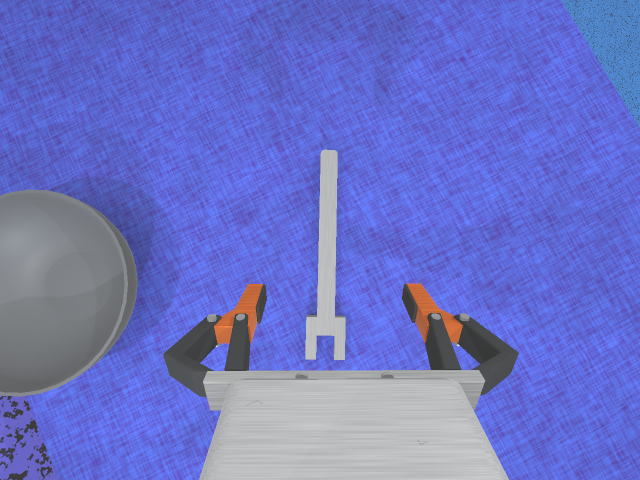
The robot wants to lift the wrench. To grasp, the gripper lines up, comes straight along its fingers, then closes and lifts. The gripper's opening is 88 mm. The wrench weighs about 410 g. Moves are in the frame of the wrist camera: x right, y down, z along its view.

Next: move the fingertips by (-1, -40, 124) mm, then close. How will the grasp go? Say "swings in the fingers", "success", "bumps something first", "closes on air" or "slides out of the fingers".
success

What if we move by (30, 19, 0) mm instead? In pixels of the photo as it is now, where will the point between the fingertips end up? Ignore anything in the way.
(381, 321)

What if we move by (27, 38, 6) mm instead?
(374, 346)

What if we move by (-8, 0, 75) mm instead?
(322, 276)

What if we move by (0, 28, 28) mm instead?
(332, 322)

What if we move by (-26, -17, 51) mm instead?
(300, 260)

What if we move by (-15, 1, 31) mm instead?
(312, 284)

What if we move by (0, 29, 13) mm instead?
(333, 330)

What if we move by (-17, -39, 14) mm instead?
(309, 231)
